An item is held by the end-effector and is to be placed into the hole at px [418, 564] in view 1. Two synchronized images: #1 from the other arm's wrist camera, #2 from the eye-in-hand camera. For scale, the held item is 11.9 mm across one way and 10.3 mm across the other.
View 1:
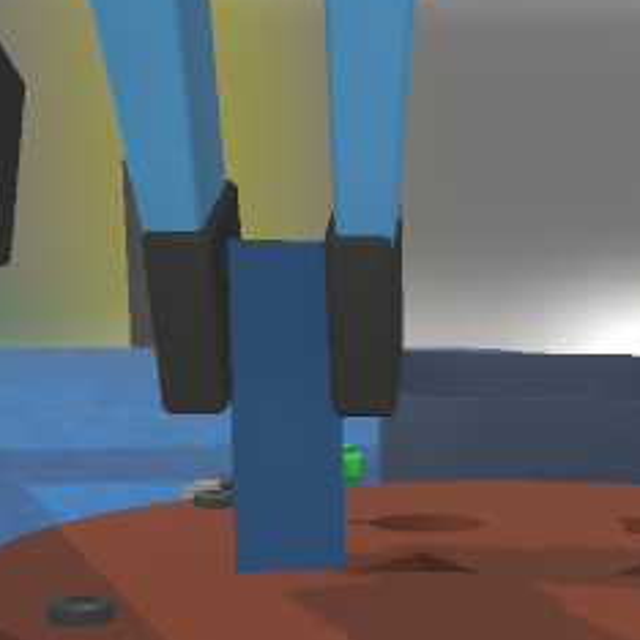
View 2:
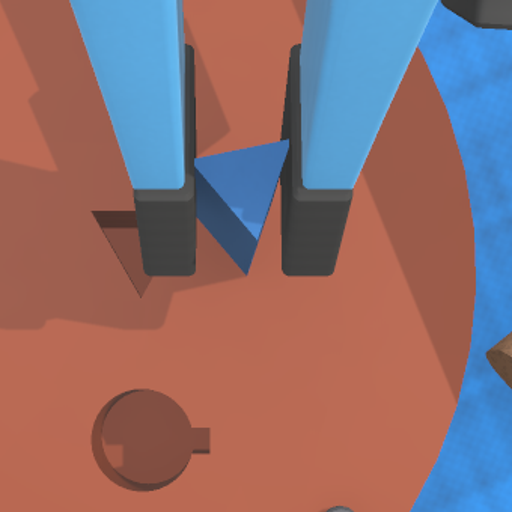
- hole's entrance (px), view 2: [140, 240]
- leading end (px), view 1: [288, 564]

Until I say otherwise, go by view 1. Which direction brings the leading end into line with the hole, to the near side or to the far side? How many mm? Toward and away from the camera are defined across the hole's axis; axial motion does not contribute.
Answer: far side, 0.2 mm
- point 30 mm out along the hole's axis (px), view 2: [123, 201]
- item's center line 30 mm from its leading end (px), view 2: [244, 188]

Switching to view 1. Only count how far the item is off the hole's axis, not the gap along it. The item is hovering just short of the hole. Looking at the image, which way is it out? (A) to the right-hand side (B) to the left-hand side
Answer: B

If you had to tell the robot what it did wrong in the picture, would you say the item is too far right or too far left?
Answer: I'd say it's too far left.
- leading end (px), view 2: [238, 229]
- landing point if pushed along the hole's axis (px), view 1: [288, 565]
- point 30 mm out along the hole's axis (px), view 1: [418, 294]
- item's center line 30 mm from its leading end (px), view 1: [282, 290]

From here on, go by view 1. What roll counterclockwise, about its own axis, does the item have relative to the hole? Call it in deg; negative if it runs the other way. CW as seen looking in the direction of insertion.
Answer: +11
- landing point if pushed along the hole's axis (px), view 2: [238, 229]
